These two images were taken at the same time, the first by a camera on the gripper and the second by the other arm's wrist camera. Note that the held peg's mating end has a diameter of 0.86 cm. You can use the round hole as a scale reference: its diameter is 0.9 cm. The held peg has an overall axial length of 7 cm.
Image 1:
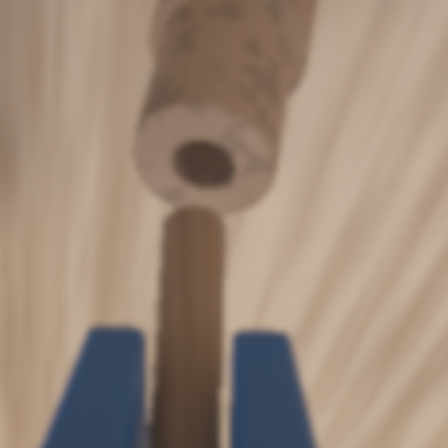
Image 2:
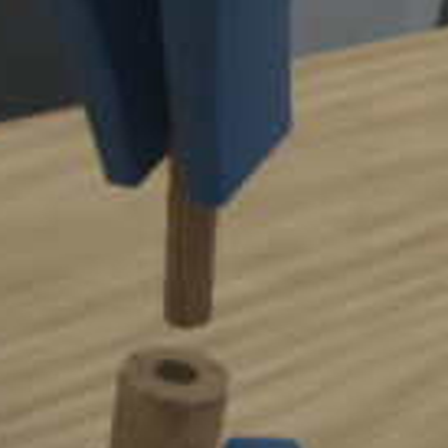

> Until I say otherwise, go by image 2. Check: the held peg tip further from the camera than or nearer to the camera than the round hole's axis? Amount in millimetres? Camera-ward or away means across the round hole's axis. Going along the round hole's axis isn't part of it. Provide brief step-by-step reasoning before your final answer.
Image 2: tip at (187, 320), round hole at (175, 372)
Image 1: tip at (194, 224), round hole at (203, 165)
Let g be the gap along the axis, d the offset away from image 2's camera, and s the offset to the right in image 2
s ≈ 0.5 mm
In image 2 it looks 9.2 mm out along the axis: 0.88 g + 0.48 d = 9.2
In image 1 it looks 0.5 mm across the axis (right is positive): 0.63 d - 0.78 s = 0.5
Solving: g = 9.7 mm, d = 1.4 mm
Answer: further, 1.4 mm

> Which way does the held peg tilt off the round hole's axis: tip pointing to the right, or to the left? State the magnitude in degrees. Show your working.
Tip at (187, 320)
20 mm back along its center line: (192, 209)
If it were straight, that would be at (205, 213)
The difference has a component of 13.6 px to the left
At about 5.9 px/mm, that's 13.6 / 5.9 = 2.3 mm
Its back end leans asin(2.3 / 20) = 7° that way, so its tip points to the right
Answer: right, 7°
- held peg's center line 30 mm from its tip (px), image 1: (186, 413)
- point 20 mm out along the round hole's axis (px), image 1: (179, 276)
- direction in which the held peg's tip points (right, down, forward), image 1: [0.02, -0.86, 0.52]
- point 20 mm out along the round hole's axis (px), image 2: (192, 269)
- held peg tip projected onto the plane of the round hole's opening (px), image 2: (179, 368)
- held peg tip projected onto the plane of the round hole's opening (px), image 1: (205, 173)
